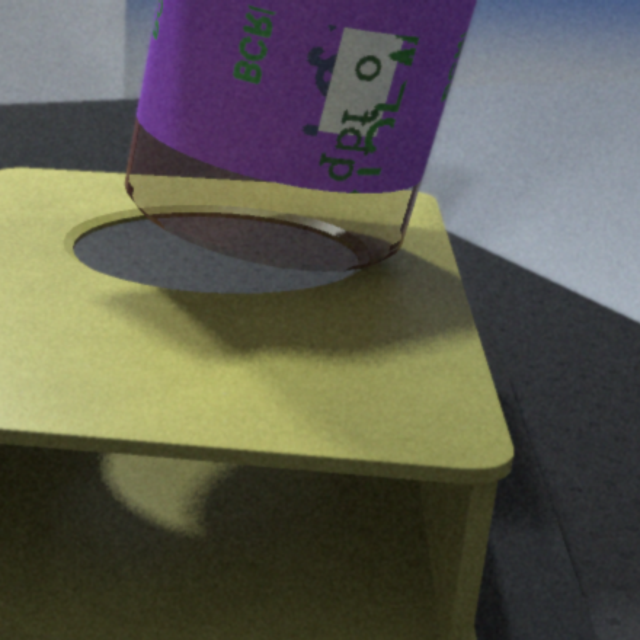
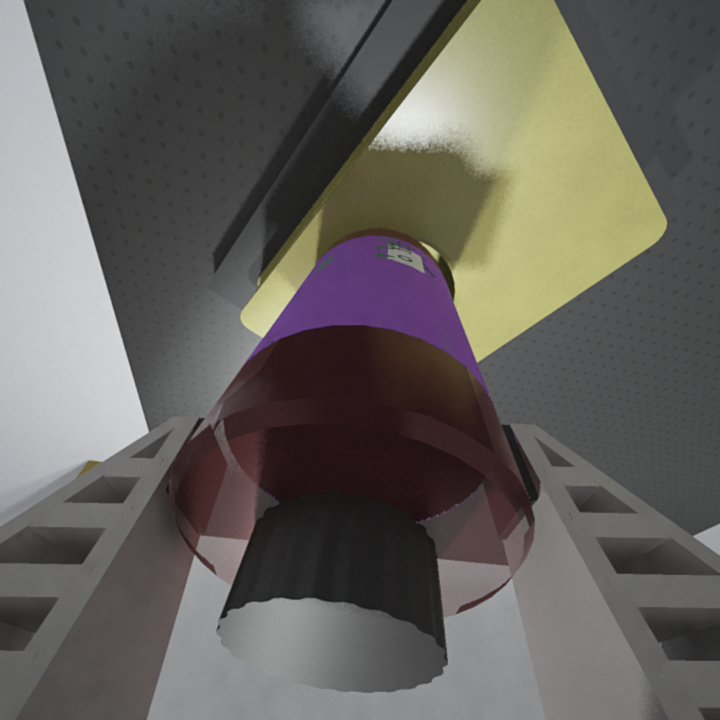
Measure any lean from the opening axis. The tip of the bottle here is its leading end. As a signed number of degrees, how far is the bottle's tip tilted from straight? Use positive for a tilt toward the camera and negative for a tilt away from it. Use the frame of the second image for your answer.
-9°
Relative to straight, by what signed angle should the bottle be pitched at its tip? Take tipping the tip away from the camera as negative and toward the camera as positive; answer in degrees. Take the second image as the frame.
+9°
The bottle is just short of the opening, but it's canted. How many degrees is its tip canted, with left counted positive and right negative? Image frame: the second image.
-4°
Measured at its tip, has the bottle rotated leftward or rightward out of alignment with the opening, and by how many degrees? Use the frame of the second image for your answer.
Rightward, 4°
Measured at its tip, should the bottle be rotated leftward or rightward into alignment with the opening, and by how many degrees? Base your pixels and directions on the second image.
Leftward, 4°
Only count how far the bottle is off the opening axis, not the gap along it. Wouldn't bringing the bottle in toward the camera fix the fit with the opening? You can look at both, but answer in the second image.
No
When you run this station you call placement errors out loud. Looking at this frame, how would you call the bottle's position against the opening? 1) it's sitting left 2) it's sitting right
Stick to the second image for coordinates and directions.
1
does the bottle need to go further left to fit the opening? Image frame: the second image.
no
